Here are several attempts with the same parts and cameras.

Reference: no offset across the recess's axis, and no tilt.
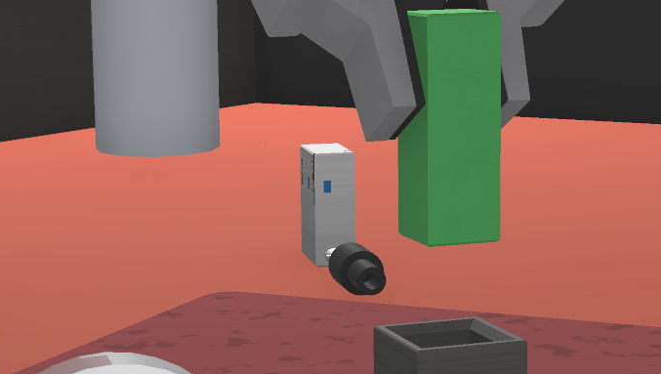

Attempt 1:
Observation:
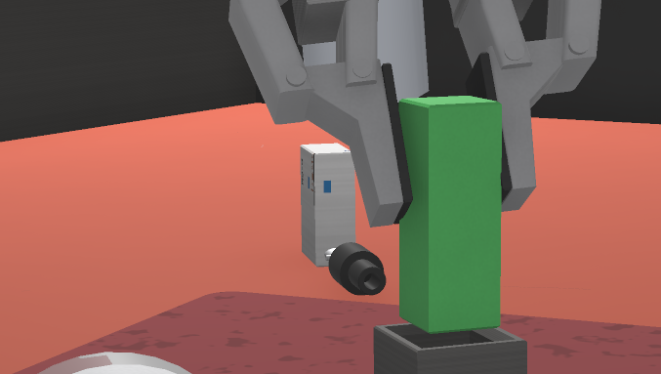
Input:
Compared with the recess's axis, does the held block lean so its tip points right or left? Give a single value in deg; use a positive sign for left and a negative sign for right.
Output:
0

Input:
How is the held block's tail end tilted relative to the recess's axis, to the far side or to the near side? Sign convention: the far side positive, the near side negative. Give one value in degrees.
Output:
0

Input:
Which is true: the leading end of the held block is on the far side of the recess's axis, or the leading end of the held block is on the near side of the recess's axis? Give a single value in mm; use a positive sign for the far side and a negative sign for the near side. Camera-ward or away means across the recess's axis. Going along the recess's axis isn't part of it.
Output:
0.0

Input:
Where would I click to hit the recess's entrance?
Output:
[448, 332]

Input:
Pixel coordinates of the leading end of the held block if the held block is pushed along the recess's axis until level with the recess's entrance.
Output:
[449, 332]

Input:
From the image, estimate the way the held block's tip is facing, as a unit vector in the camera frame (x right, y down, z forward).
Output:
[0.02, 0.98, 0.17]

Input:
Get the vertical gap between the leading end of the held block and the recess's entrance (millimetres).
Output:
2.2 mm

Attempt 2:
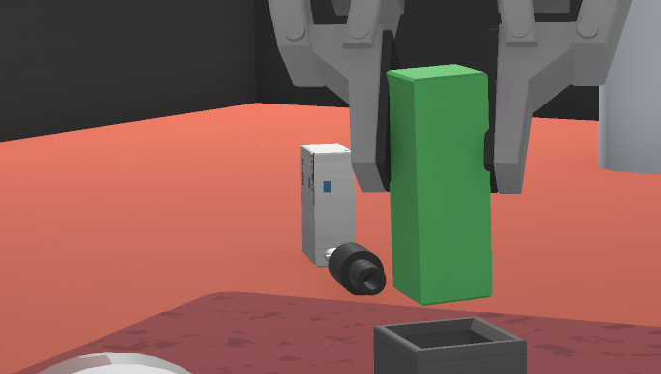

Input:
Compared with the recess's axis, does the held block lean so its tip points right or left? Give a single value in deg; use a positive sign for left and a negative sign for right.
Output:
-2

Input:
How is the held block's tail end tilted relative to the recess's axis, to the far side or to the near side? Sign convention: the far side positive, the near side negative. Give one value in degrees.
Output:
-3

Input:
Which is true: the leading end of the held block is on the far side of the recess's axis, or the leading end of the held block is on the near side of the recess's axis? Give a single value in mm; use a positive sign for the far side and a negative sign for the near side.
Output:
2.9

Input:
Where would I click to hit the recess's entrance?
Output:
[448, 332]

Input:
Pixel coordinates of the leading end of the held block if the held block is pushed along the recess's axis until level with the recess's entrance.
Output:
[442, 330]

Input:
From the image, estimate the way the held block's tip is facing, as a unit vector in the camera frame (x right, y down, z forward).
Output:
[0.05, 0.97, 0.22]

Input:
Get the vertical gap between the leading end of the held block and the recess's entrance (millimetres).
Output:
8.7 mm

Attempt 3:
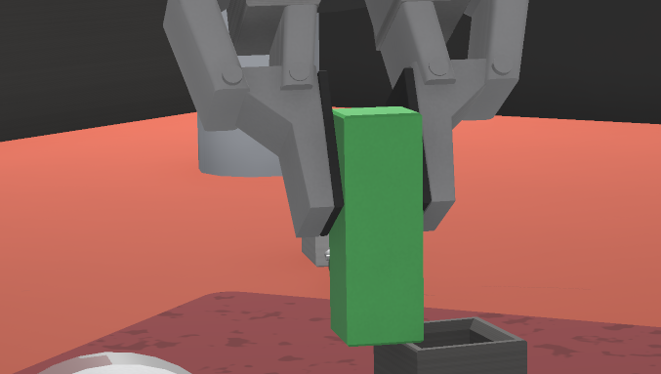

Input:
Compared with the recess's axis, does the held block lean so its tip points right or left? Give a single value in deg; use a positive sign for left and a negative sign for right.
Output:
0

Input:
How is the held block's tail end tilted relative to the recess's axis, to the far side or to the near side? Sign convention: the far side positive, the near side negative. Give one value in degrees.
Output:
0

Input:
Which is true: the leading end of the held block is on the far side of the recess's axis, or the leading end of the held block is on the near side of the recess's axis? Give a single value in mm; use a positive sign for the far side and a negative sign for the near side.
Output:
-6.8

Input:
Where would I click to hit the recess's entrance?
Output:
[448, 332]

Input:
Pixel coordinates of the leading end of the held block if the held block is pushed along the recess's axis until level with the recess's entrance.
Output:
[376, 339]

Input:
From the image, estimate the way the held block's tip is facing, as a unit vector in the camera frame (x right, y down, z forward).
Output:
[0.02, 0.99, 0.17]

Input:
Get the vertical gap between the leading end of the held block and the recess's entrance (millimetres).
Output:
0.7 mm

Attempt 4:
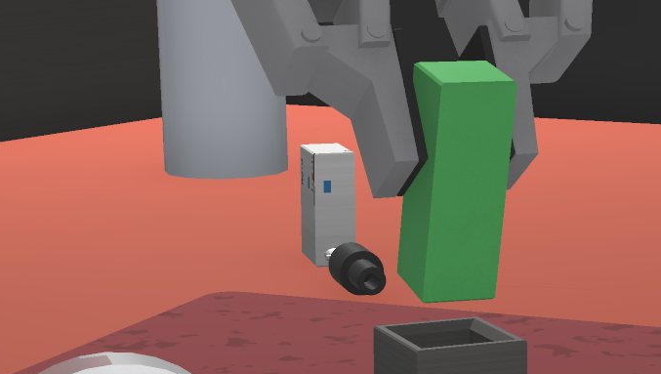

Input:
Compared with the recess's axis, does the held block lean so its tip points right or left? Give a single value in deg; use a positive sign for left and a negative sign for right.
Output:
5

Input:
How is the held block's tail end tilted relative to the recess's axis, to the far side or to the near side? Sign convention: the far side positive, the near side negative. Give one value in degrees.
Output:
-11

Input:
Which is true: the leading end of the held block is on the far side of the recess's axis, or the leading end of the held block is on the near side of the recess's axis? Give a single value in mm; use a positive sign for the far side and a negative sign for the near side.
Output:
1.6

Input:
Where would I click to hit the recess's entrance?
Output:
[448, 332]

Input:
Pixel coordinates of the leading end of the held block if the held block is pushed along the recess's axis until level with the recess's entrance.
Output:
[445, 331]

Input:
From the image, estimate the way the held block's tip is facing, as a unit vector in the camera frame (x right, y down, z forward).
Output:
[-0.05, 0.93, 0.36]

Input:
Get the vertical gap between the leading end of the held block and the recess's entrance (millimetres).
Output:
10.4 mm

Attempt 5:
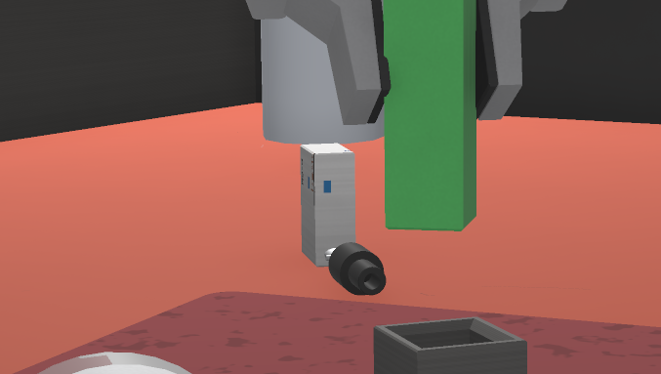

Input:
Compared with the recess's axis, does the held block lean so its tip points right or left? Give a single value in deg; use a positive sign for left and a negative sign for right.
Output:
0

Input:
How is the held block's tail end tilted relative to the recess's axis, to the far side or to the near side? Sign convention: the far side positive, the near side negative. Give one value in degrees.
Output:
0

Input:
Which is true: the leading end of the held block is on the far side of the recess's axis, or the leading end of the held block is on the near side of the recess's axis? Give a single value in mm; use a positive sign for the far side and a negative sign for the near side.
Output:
-3.7

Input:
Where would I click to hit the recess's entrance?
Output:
[448, 332]

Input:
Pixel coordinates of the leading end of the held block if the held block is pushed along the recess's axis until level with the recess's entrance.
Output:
[431, 336]

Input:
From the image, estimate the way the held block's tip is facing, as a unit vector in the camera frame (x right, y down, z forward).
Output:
[0.02, 0.98, 0.17]

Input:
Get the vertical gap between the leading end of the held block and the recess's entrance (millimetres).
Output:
26.1 mm

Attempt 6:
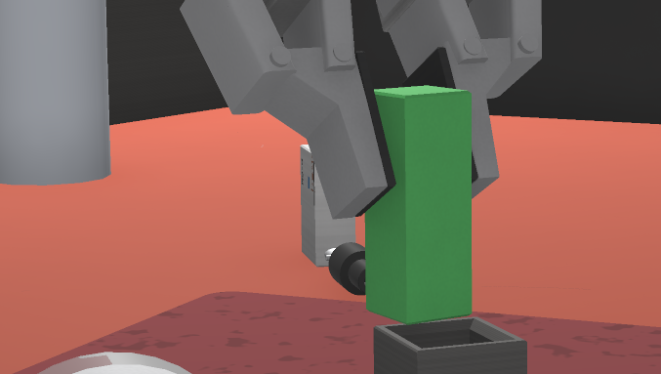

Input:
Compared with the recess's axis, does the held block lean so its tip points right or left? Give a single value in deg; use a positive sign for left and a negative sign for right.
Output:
0

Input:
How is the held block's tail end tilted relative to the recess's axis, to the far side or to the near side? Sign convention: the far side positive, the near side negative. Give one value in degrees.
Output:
0

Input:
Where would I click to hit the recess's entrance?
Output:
[448, 332]

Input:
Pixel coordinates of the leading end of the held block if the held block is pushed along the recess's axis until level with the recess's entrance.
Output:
[418, 333]

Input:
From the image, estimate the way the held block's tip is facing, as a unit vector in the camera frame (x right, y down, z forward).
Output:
[0.03, 0.98, 0.18]

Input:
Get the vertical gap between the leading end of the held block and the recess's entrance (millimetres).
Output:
4.6 mm

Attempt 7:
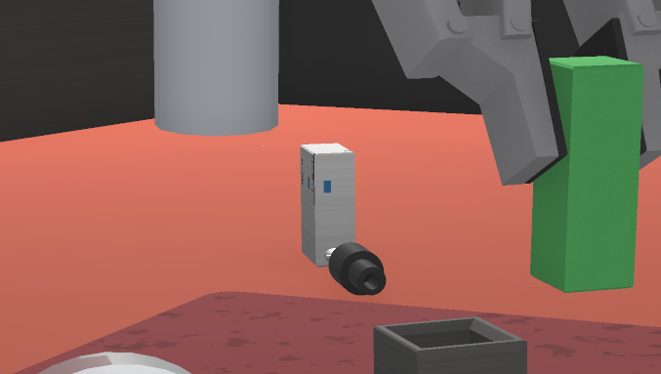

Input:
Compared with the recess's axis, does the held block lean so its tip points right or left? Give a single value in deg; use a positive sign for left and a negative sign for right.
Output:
2

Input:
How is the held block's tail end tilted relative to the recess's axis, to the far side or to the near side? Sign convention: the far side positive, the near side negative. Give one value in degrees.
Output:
-2

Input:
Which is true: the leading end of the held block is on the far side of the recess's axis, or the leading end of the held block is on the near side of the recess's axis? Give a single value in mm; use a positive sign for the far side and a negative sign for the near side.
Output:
9.9

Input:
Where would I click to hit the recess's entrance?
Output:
[448, 332]

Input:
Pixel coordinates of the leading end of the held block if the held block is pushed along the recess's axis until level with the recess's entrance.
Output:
[580, 325]

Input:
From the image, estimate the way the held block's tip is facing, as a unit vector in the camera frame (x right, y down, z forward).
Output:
[0.00, 0.98, 0.21]

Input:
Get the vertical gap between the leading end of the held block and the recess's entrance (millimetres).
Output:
10.1 mm
